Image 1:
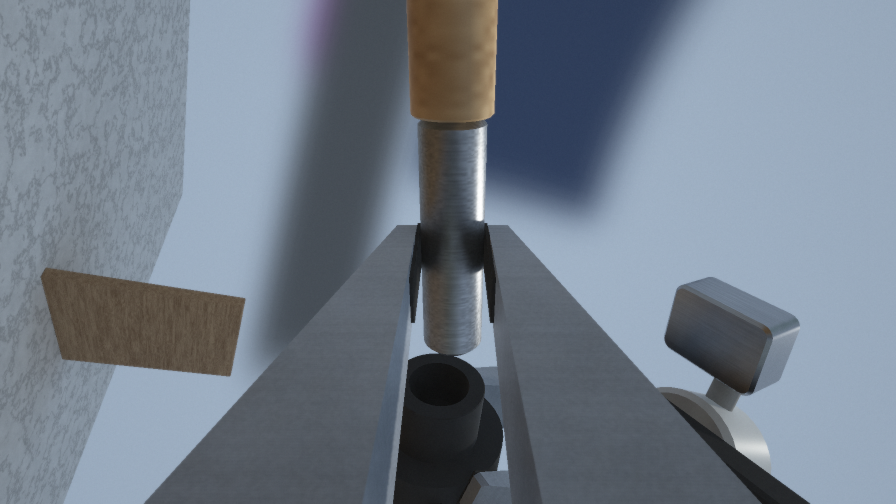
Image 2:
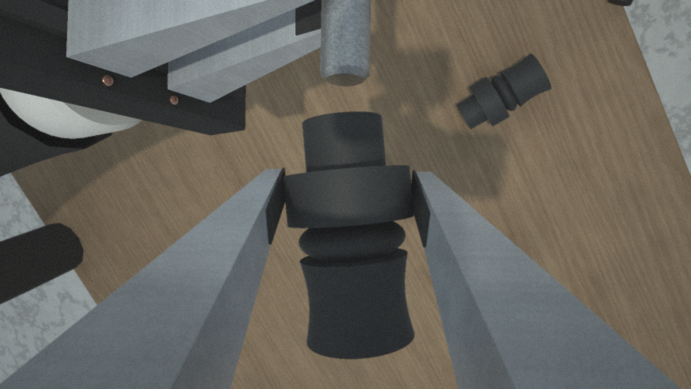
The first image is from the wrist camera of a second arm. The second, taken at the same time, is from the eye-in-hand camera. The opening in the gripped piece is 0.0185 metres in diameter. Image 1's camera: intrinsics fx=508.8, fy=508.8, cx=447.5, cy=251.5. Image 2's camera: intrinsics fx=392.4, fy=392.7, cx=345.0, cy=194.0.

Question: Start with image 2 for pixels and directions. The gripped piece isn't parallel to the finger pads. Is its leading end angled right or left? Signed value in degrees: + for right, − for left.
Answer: -6

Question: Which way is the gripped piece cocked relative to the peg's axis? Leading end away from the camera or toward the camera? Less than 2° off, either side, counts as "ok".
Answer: toward

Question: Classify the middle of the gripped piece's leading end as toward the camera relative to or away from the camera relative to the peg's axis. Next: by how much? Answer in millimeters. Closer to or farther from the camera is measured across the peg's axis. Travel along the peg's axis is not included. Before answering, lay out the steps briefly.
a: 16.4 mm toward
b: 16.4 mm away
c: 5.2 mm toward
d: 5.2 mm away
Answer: Image 2: leading end at (341, 120), peg at (344, 80)
Image 1: leading end at (439, 383), peg at (452, 342)
Let g be the gap along the axis, d the offset away from image 2's camera, and s the offset to the right in image 2
s ≈ -0.8 mm
In image 2 it looks 13.5 mm out along the axis: 0.95 g + 0.32 d = 13.5
In image 1 it looks -4.1 mm across the axis (right is positive): -0.87 d - 0.5 s = -4.1
Solving: g = 12.5 mm, d = 5.2 mm
Answer: d
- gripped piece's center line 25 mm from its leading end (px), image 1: (432, 440)
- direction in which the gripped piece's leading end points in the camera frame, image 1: [0.09, -0.87, -0.48]
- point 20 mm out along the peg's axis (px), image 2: (343, 138)
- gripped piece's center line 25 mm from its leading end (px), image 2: (347, 190)
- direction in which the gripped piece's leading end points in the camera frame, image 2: [-0.09, -1.00, -0.01]
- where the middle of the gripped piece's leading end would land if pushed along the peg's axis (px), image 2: (342, 85)
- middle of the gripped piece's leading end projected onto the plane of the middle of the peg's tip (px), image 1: (438, 349)

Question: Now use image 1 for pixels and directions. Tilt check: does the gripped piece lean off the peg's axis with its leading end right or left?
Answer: right

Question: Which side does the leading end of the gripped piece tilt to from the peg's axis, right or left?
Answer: right
